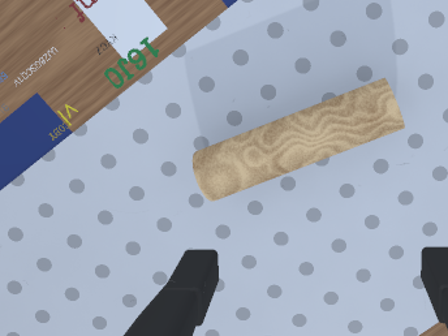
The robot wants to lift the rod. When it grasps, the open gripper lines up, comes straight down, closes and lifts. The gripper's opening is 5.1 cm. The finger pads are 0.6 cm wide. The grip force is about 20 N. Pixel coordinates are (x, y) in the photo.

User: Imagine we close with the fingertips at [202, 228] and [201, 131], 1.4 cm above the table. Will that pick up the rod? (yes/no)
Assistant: no
